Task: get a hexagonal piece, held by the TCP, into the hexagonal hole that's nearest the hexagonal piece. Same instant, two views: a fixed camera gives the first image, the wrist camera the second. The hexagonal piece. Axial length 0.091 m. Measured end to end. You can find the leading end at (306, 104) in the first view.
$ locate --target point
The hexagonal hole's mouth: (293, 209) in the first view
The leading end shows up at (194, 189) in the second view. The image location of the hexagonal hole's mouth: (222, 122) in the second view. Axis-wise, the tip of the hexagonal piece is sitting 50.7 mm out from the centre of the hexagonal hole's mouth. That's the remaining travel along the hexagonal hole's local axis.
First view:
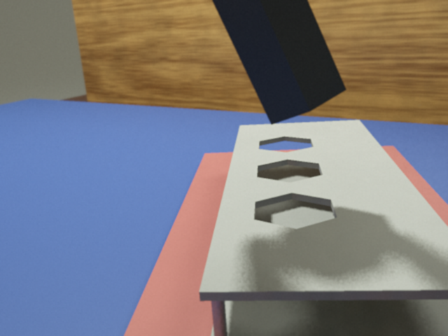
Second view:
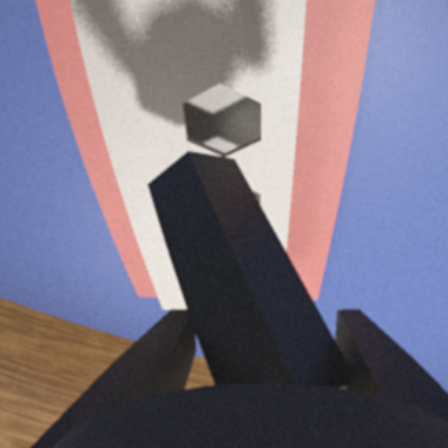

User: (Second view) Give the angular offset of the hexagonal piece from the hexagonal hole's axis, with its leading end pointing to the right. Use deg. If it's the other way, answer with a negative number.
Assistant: -23
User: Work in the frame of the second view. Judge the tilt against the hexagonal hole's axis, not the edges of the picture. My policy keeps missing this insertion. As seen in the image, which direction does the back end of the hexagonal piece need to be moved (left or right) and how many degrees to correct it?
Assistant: Left, 23 degrees
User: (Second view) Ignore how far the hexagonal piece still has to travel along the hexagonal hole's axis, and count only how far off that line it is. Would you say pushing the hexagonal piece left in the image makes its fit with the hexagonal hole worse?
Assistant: Yes
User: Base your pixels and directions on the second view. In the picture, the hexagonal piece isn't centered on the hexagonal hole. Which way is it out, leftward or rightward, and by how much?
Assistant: Leftward, 6.9 mm
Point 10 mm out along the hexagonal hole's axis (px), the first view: (293, 189)
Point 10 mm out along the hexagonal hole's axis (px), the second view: (220, 134)
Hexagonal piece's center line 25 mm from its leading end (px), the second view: (214, 237)
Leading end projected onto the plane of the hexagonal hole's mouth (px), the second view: (208, 117)
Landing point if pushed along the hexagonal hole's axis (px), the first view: (307, 211)
